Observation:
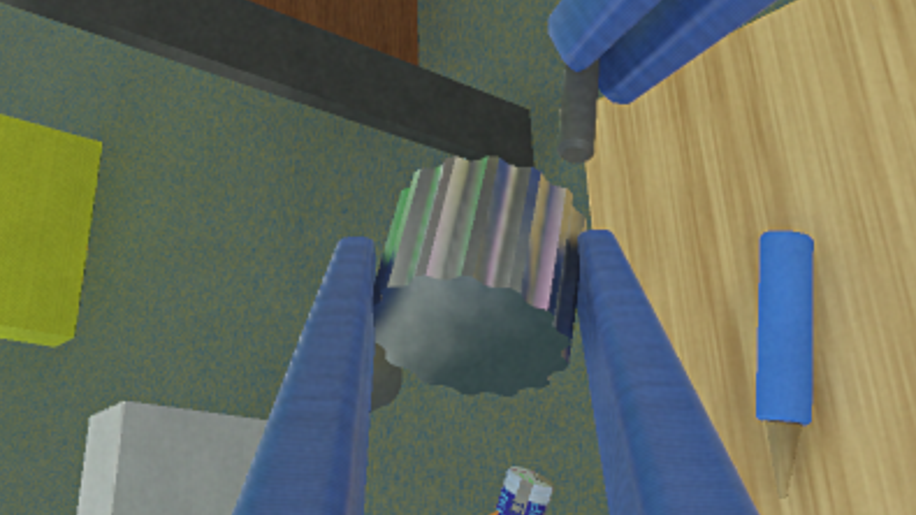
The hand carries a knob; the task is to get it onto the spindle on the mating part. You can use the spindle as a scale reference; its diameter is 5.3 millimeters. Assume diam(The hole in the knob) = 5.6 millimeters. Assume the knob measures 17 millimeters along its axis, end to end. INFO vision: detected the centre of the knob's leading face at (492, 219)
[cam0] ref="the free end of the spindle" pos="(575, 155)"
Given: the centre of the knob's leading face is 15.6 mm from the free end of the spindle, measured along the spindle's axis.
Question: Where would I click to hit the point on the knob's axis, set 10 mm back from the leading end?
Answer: (478, 285)
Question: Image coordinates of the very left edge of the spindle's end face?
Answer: (563, 154)
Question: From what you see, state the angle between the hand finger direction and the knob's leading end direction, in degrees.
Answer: 22
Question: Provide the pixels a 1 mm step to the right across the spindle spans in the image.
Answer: 7.1
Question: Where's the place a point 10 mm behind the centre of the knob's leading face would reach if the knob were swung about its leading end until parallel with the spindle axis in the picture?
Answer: (483, 286)
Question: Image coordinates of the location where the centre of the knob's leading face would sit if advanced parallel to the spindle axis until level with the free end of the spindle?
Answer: (504, 127)
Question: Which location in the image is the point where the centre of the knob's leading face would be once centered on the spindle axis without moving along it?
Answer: (568, 248)
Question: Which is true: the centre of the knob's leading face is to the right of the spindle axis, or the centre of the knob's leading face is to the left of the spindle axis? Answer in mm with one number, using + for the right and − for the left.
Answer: -10.2
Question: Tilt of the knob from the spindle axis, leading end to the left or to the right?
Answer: Right
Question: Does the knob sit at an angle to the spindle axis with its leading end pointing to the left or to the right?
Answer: Right
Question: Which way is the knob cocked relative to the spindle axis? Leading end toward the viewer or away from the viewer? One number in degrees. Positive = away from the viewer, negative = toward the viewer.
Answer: 1
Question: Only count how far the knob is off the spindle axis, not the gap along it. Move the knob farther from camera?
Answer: Yes
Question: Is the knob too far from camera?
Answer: No
